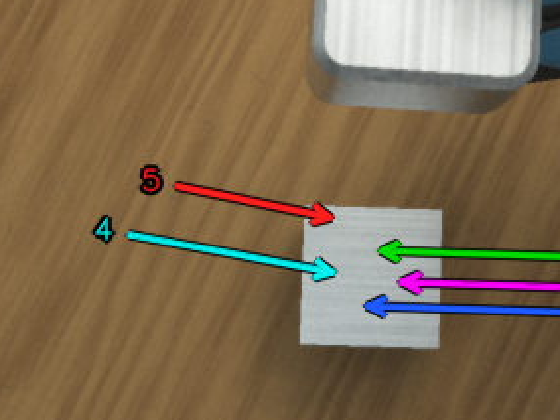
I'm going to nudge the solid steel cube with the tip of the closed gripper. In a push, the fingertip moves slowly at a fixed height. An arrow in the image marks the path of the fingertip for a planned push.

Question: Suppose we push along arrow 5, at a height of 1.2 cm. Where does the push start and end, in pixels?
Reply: From (177, 186) to (329, 217)

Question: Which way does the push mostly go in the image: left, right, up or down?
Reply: right

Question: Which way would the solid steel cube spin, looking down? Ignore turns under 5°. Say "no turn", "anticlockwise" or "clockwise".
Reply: clockwise
